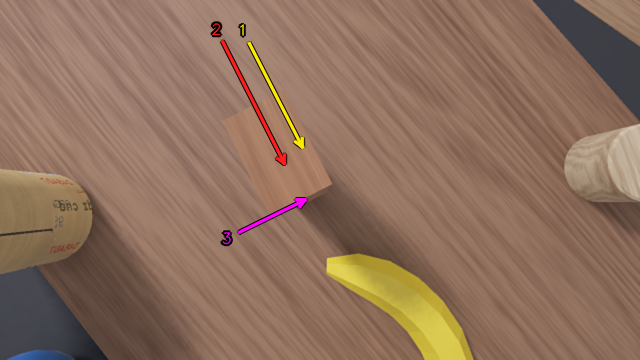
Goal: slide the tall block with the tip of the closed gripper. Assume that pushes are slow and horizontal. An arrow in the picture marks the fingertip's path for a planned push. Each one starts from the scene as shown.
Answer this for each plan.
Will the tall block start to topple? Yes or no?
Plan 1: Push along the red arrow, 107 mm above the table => Yes
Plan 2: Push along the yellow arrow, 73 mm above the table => Yes
